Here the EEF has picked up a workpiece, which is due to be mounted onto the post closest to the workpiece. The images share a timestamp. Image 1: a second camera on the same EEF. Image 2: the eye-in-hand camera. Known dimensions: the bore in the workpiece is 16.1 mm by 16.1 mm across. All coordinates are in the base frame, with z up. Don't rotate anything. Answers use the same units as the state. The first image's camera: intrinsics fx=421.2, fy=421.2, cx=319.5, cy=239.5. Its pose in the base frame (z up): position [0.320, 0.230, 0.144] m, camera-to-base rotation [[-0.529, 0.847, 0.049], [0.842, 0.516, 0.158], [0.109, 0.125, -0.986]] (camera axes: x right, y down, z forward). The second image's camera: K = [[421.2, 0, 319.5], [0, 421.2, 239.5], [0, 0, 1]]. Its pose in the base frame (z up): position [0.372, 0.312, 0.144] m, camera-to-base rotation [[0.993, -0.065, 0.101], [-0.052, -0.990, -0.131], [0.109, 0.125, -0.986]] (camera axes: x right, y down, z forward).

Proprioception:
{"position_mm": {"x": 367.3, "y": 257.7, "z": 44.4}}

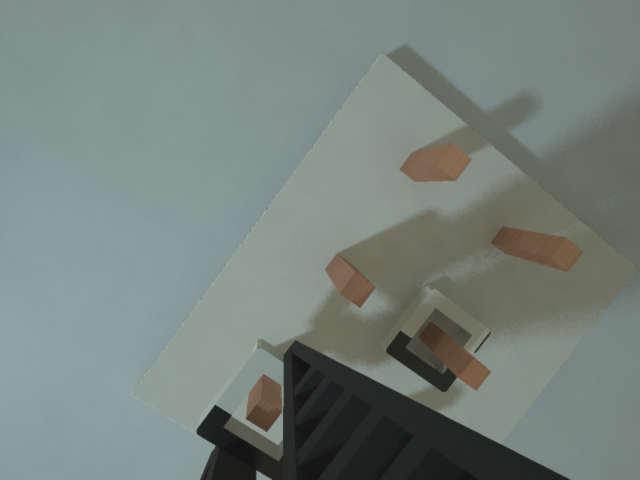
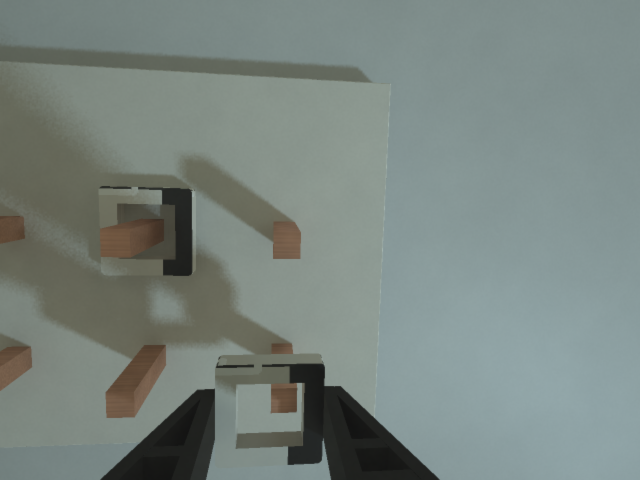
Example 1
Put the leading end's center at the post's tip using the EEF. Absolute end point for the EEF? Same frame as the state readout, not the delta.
{"x": 370.8, "y": 257.7, "z": 44.1}

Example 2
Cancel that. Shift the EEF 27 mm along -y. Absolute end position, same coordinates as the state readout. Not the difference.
{"x": 367.3, "y": 230.7, "z": 44.4}
